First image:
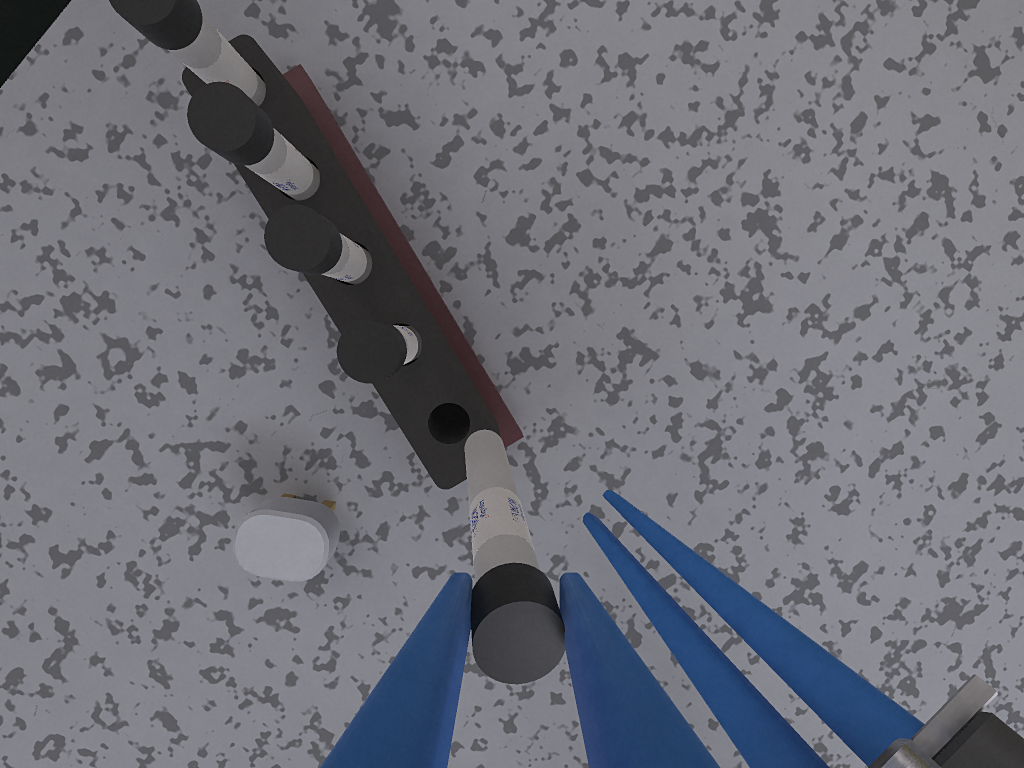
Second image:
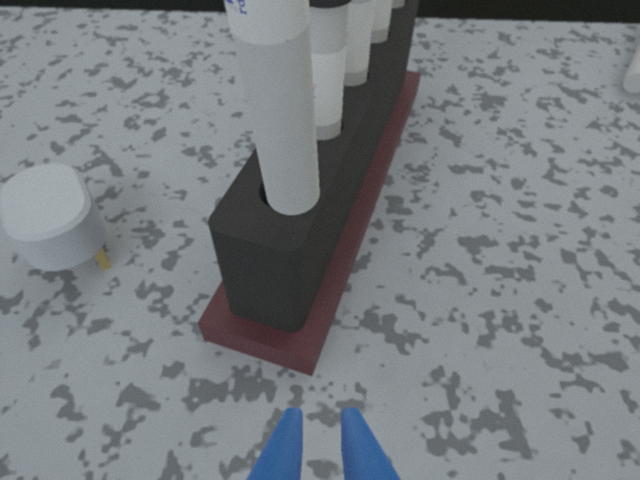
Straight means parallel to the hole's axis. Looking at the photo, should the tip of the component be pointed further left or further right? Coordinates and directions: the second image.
It should be pointed further left.

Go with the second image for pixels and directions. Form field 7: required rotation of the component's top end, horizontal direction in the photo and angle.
Right, 4°

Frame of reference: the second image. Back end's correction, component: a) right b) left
a

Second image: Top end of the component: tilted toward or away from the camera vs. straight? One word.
toward

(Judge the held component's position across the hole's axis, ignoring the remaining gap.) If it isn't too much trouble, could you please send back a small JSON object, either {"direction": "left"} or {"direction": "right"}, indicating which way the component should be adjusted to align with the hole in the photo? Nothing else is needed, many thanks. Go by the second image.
{"direction": "left"}

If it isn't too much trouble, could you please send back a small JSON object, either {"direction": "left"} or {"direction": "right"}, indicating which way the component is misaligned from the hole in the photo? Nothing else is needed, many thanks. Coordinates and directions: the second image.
{"direction": "right"}

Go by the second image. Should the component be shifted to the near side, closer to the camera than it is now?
No

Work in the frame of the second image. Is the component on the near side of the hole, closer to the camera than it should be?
Yes

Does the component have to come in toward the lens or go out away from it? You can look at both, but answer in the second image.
out
